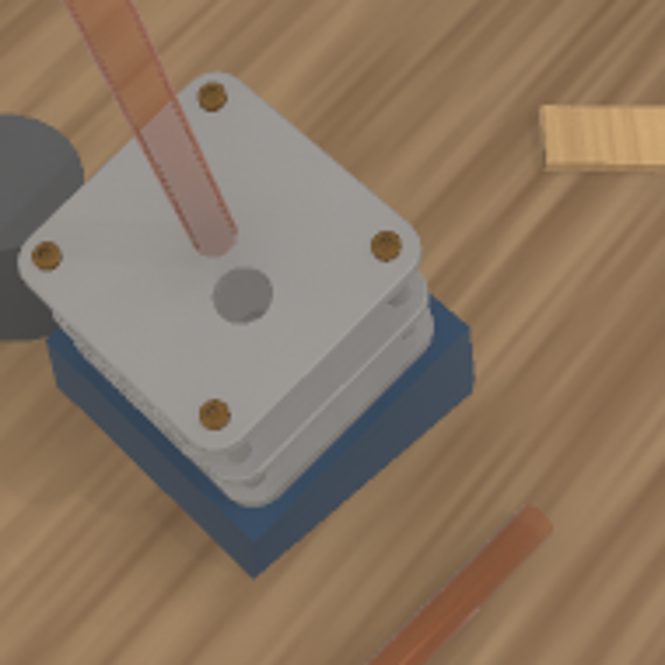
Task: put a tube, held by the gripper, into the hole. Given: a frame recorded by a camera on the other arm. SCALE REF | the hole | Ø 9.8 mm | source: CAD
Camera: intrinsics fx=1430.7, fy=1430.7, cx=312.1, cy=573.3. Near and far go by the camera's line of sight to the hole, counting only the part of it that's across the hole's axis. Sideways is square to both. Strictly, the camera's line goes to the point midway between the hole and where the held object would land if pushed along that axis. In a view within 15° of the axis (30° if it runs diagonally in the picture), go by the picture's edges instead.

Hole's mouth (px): [242, 295]
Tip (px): [214, 235]
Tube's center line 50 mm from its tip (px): [126, 56]
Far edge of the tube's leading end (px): [205, 215]
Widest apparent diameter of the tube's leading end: 47 px
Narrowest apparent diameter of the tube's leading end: 42 px
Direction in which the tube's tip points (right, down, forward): [0.15, 0.21, 0.96]
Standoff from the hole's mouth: 0.004 m
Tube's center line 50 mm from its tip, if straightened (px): [128, 49]
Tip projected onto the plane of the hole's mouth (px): [219, 247]
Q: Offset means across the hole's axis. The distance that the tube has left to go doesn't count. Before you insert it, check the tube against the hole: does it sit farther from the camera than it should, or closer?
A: Farther
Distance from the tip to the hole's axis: 0.009 m
